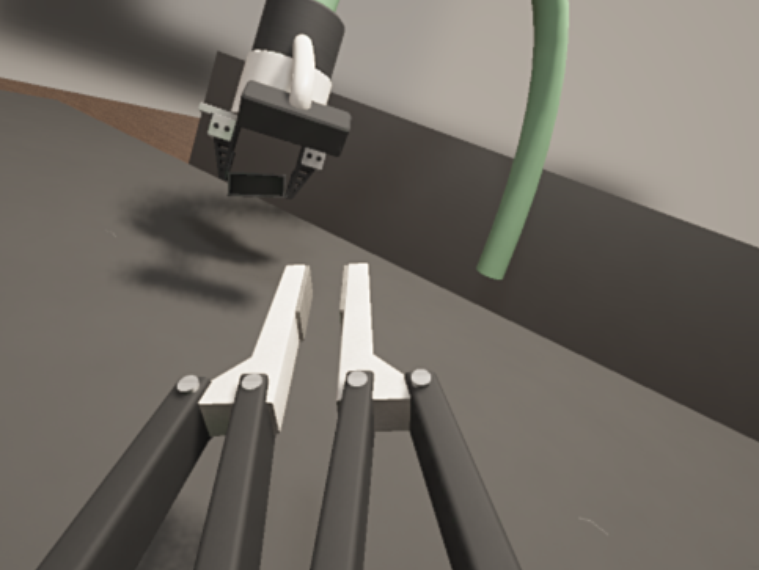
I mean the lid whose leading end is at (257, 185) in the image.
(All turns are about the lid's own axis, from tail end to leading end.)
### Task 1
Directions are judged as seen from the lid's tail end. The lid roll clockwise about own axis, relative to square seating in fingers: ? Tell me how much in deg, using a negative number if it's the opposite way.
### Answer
15
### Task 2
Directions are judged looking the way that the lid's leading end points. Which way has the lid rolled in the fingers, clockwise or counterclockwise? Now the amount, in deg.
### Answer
15 degrees clockwise
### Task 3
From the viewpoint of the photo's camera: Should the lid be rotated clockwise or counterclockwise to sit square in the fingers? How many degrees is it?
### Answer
15 degrees clockwise
